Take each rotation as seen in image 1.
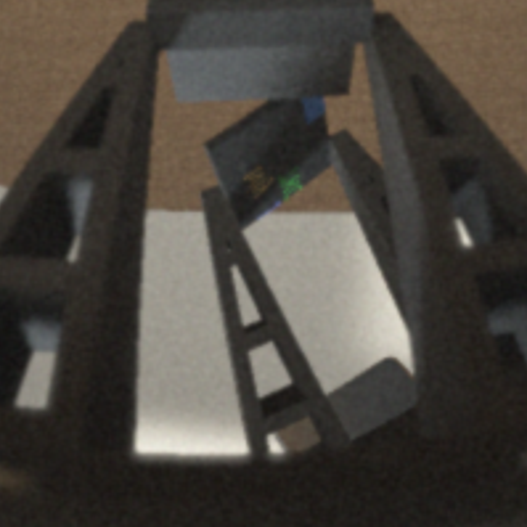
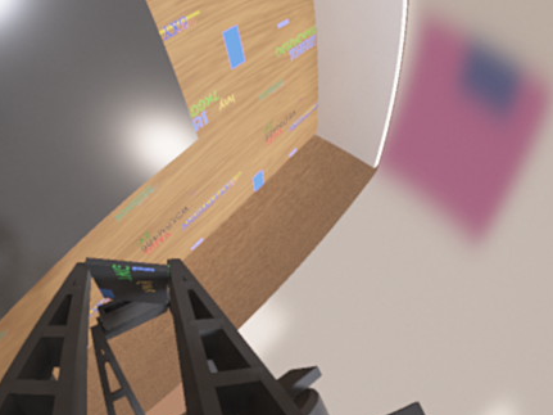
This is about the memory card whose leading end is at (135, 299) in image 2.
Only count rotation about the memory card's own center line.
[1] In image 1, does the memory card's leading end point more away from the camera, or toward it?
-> Toward
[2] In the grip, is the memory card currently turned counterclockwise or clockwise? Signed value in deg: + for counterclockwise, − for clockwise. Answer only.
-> 10
